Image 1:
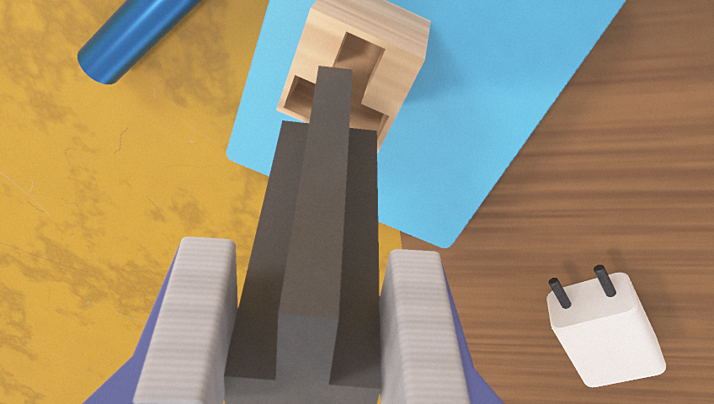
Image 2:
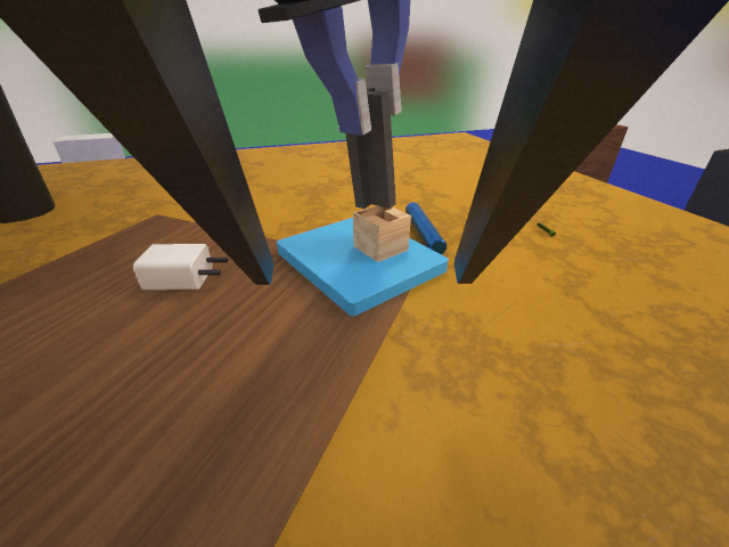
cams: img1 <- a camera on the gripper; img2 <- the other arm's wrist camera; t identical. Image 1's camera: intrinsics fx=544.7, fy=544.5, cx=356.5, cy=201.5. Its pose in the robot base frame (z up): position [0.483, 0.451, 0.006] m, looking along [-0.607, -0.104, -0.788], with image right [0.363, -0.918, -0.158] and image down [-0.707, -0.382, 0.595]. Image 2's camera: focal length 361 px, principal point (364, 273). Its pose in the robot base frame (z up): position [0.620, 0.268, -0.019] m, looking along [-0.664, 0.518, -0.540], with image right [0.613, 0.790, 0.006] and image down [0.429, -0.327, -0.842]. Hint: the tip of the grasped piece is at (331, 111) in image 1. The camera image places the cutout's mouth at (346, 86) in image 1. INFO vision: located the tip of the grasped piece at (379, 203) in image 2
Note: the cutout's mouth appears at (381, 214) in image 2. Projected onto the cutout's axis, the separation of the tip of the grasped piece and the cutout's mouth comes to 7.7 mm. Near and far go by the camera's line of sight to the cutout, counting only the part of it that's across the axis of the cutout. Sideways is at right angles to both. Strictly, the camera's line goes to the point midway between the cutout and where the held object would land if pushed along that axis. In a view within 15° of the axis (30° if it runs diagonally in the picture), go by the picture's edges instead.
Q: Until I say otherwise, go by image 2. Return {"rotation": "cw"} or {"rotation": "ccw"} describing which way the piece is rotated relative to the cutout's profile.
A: {"rotation": "ccw"}
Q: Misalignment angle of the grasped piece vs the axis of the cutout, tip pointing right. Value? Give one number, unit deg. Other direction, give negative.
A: 6
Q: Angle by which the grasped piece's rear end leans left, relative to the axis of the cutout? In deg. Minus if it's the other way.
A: 6
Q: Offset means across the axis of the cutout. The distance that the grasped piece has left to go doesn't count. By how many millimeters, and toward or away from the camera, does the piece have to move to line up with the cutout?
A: 4.9 mm toward the camera.
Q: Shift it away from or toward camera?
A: Toward
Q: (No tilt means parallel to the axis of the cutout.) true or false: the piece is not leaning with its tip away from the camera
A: false
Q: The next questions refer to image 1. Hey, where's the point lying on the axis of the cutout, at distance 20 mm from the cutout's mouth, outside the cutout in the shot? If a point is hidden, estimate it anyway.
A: (333, 118)
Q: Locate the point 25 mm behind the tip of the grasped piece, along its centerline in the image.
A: (325, 163)
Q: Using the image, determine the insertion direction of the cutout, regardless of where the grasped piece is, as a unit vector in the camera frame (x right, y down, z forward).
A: [0.16, -0.60, 0.79]
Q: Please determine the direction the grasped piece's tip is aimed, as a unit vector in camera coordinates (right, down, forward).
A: [0.02, -0.64, 0.76]
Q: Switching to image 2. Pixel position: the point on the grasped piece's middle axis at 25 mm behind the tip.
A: (376, 174)
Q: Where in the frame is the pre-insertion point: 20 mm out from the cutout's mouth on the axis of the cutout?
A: (382, 190)
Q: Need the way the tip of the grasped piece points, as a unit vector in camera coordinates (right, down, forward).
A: [0.11, 0.78, 0.61]
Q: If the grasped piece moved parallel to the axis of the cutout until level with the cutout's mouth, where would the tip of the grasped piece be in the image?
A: (378, 211)
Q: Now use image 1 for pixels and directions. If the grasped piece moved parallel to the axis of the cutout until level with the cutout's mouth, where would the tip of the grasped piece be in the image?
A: (336, 99)
